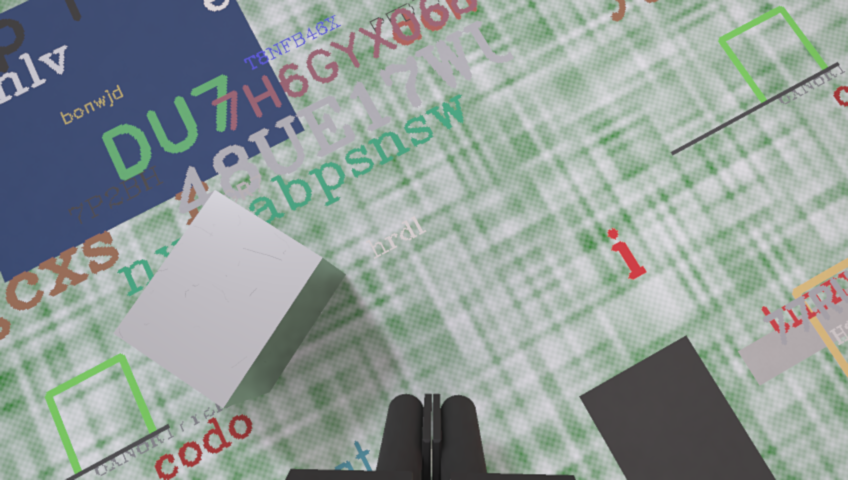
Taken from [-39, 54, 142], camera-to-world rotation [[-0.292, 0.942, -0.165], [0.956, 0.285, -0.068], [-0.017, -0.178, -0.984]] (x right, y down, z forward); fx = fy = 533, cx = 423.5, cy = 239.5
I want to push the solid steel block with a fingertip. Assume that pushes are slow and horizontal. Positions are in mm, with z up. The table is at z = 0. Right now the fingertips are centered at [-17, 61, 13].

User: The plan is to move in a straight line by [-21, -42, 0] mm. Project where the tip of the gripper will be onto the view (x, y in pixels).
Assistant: [290, 297]

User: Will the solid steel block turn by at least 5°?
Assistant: Yes.
